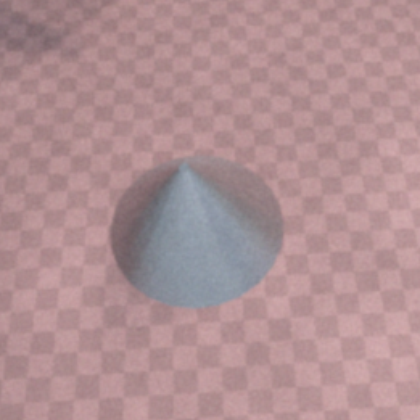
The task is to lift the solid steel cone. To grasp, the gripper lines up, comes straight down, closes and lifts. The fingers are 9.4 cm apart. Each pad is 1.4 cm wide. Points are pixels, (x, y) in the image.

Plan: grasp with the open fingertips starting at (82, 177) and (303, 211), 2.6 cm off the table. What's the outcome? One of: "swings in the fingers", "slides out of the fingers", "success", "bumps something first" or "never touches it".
slides out of the fingers
